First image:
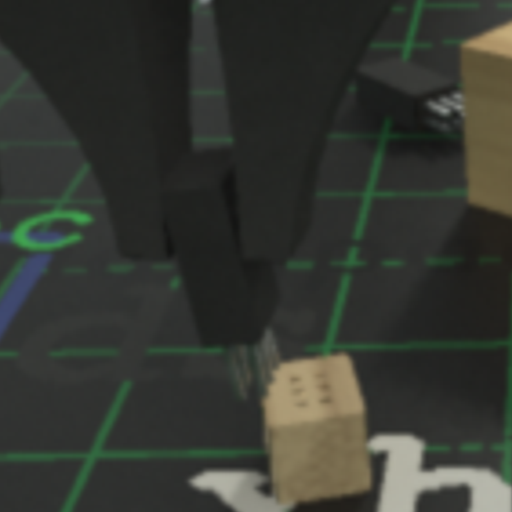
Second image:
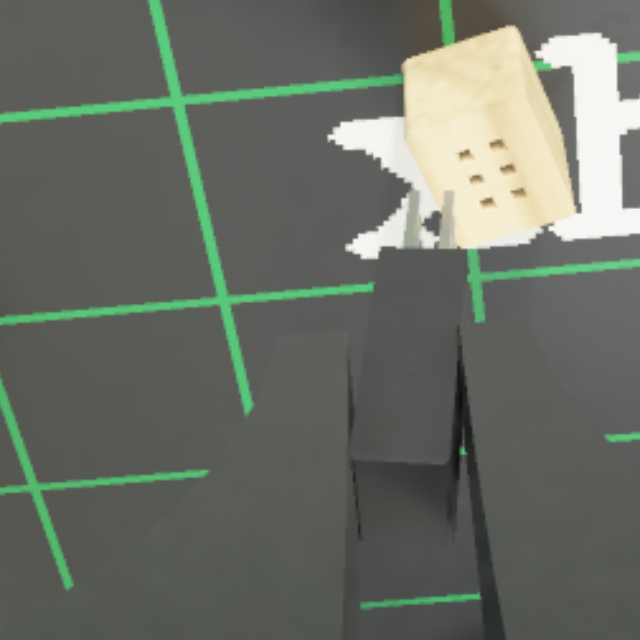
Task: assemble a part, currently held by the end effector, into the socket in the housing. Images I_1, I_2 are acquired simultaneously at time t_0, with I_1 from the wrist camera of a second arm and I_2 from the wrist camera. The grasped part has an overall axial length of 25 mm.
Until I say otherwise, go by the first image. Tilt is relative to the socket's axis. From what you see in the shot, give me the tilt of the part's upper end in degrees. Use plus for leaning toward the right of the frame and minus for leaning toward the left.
-7°
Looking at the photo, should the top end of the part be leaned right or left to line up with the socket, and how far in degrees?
Right, 7°
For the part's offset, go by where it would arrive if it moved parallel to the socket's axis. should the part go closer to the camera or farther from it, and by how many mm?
farther from the camera, 0.9 mm
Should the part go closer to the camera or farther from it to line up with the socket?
Farther
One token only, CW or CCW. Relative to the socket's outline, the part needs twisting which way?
CCW
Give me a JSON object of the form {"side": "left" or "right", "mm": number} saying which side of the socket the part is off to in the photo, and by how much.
{"side": "left", "mm": 5.0}
